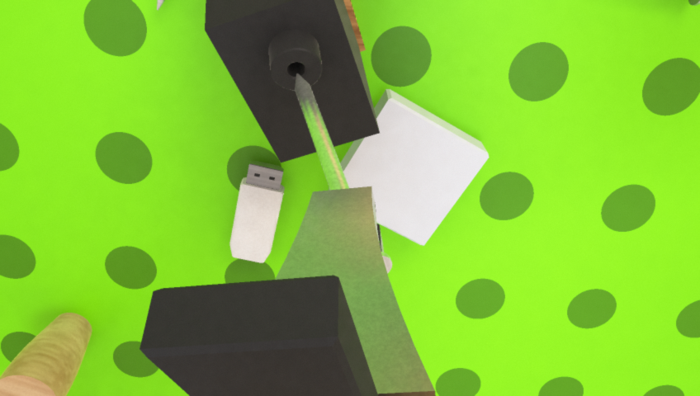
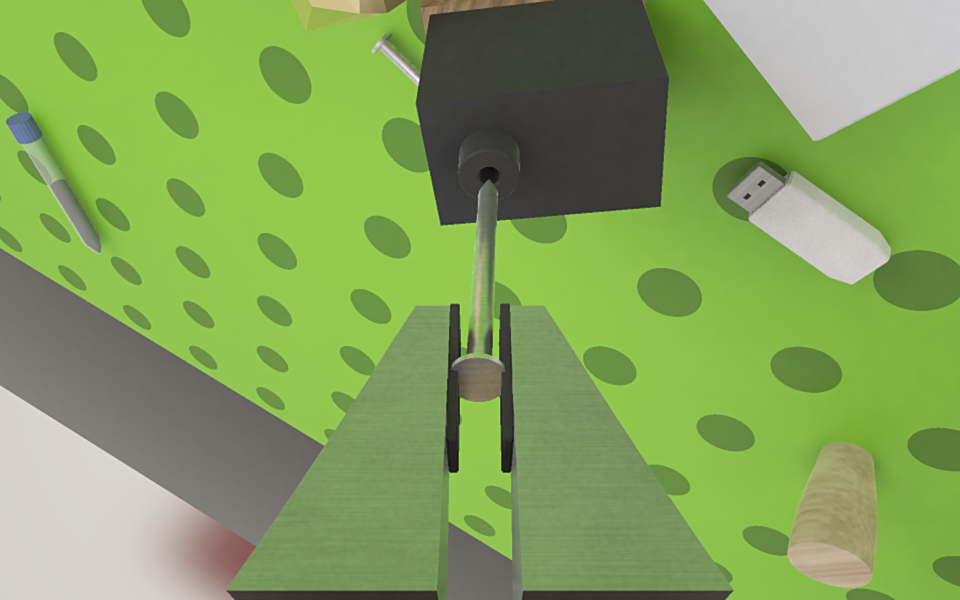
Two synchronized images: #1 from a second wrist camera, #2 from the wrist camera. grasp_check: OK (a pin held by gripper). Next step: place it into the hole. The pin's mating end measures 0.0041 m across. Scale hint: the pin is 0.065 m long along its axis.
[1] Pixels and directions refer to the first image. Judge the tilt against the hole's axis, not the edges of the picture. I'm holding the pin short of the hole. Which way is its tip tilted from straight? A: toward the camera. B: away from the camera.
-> B
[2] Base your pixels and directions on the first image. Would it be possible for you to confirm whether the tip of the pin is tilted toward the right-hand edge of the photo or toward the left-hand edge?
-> It is tilted toward the left-hand edge.
